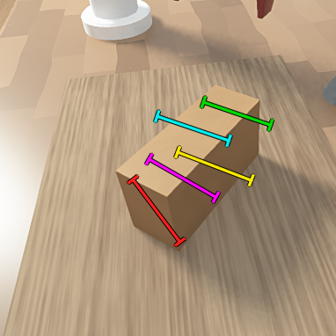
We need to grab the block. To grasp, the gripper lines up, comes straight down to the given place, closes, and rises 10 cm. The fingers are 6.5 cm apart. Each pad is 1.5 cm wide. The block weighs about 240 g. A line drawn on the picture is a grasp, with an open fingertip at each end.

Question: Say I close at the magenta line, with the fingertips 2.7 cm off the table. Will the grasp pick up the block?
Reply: Yes
